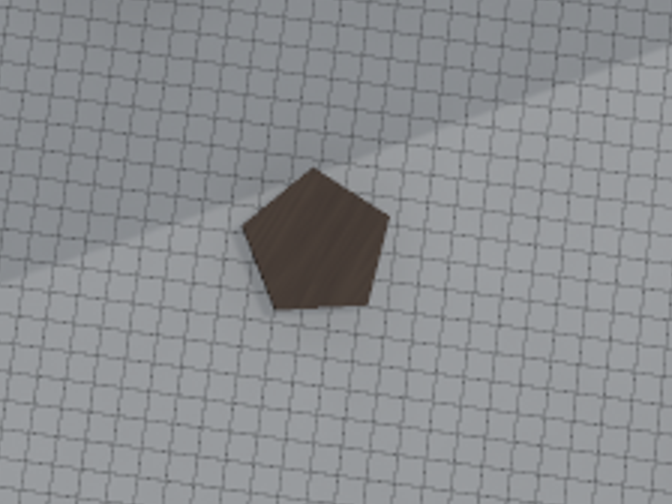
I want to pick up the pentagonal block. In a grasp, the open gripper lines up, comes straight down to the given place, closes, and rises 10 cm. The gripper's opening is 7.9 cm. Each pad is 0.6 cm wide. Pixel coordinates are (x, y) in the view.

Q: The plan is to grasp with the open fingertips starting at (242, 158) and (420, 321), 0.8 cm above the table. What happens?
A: It's held firmly, and lifts cleanly.
